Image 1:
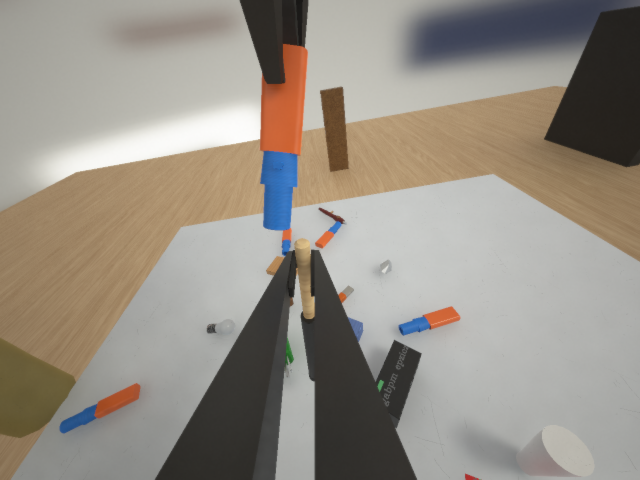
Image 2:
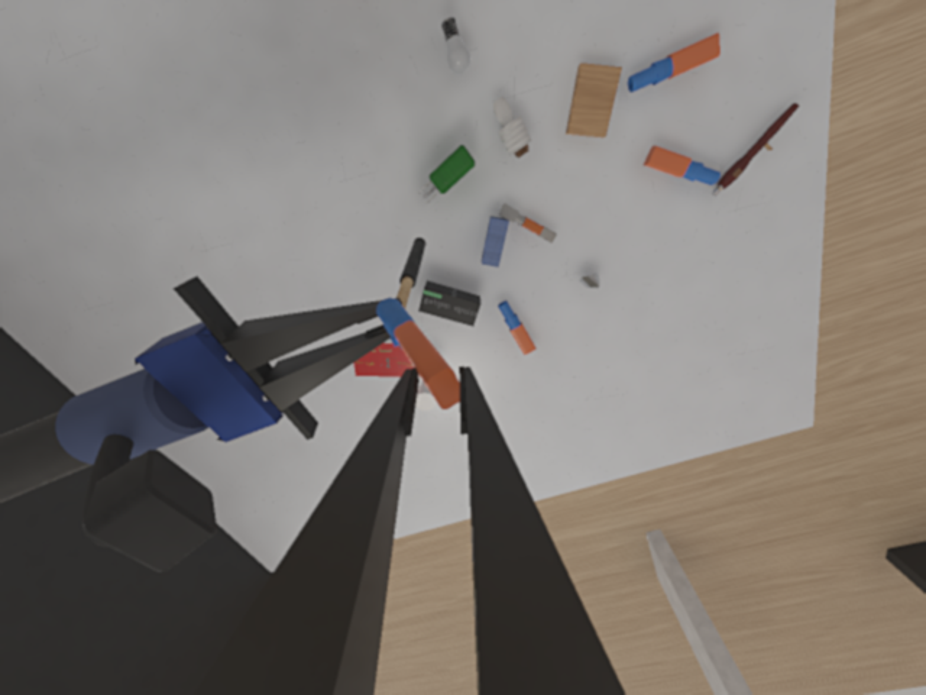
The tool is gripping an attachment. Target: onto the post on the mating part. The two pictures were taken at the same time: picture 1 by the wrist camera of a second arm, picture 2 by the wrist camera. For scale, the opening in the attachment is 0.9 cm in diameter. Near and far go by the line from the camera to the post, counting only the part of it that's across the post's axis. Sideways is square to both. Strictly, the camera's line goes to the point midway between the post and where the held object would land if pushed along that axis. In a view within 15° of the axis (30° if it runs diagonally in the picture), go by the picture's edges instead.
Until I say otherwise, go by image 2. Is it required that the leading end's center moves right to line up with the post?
yes
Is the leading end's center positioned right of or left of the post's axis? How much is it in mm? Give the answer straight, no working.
left, 5 mm
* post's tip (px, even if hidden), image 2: [393, 325]
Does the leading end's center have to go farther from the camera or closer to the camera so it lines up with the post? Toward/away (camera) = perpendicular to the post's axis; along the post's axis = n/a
farther
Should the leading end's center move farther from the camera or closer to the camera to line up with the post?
farther
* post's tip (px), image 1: [301, 241]
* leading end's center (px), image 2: [389, 309]
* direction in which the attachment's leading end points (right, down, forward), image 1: [-0.10, 0.96, 0.26]
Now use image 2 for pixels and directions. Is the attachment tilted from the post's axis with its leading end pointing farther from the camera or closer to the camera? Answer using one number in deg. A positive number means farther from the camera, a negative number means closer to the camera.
11
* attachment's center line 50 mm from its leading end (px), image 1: [282, 123]
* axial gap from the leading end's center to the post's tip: 6 mm
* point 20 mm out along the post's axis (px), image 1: [298, 208]
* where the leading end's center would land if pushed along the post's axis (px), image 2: [390, 304]
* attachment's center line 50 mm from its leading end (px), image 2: [420, 352]
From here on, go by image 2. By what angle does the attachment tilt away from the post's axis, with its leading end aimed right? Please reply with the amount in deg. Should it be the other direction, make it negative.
-23
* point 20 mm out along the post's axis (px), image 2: [388, 342]
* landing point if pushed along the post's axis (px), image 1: [278, 237]
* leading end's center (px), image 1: [276, 227]
